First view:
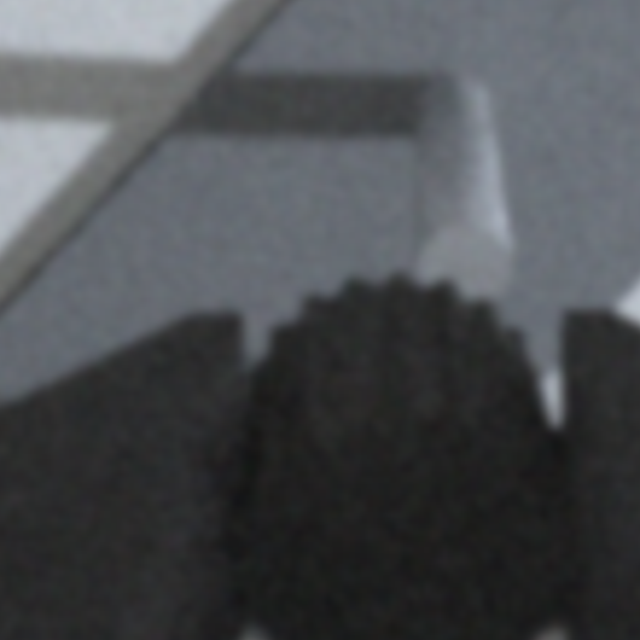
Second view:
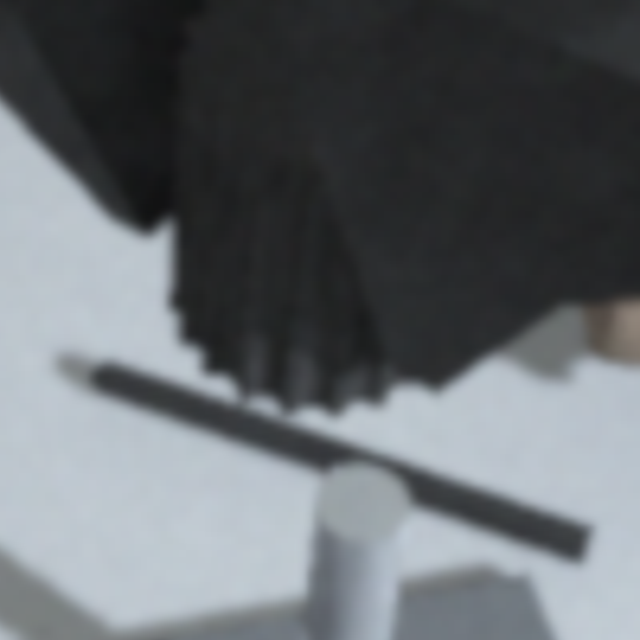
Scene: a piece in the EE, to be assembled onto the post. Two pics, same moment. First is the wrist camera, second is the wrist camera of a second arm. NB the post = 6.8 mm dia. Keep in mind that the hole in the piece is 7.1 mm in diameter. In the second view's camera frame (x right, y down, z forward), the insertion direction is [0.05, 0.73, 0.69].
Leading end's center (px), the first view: [394, 401]
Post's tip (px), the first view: [464, 268]
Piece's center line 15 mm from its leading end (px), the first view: [402, 509]
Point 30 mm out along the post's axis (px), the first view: [477, 444]
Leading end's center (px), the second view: [307, 303]
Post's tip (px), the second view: [362, 502]
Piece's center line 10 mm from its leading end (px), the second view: [322, 198]
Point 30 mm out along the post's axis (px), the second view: [399, 211]
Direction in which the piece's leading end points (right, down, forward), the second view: [0.01, 0.71, 0.71]
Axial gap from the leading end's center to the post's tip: 19.9 mm
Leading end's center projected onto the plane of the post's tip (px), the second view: [293, 485]
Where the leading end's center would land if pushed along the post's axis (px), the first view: [397, 291]

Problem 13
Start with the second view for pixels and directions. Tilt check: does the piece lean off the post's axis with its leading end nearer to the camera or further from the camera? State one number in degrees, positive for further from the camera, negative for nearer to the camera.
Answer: 1.2

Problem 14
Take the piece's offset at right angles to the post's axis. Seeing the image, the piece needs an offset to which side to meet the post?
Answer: The right

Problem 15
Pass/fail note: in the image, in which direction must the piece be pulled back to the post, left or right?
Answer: Right
